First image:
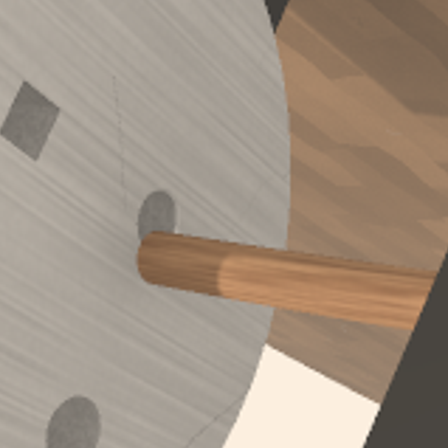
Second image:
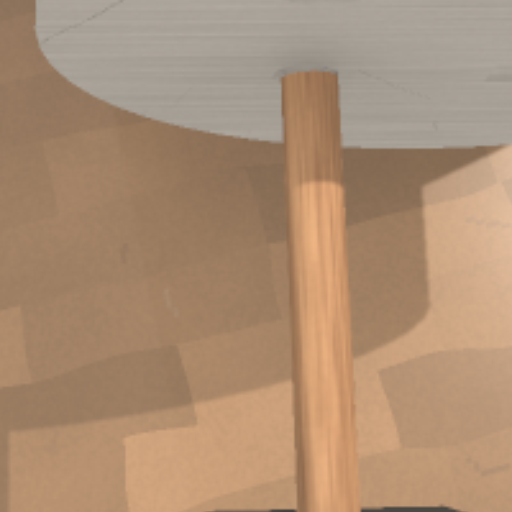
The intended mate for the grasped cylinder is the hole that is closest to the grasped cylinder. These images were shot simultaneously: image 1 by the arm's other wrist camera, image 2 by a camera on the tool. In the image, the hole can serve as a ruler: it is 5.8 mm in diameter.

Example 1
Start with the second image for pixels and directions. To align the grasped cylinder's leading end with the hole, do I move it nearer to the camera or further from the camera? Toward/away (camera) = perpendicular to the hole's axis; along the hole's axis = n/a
further
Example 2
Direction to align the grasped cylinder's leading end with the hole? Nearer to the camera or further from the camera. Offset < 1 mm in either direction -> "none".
further
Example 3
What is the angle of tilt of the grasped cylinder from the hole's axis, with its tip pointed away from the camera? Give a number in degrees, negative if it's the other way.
-2
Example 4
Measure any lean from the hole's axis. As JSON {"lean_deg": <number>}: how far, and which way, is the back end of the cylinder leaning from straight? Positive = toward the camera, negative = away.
{"lean_deg": -2}
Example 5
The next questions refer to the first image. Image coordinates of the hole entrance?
(159, 220)
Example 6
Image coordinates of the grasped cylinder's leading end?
(155, 257)
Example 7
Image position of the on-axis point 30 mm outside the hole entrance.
(415, 271)
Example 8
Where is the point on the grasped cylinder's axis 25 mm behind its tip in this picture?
(368, 292)
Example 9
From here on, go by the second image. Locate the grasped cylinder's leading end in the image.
(309, 78)
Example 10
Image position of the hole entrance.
(305, 75)
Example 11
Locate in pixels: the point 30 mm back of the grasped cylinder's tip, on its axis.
(324, 418)
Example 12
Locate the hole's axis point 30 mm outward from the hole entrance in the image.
(315, 401)
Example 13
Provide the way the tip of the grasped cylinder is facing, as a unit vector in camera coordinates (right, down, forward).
[-0.03, -0.96, 0.27]
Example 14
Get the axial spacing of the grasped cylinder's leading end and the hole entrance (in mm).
1.5 mm
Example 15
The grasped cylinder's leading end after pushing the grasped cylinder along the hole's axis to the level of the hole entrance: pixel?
(308, 63)
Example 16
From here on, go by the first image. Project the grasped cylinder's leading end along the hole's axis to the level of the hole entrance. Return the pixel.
(144, 254)
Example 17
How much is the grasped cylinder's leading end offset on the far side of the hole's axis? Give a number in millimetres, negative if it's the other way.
-1.1
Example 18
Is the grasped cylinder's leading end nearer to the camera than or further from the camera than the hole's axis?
nearer
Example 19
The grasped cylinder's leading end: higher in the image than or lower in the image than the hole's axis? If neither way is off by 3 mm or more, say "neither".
lower
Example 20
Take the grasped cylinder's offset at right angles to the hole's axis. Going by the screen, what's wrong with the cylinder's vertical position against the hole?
It's low
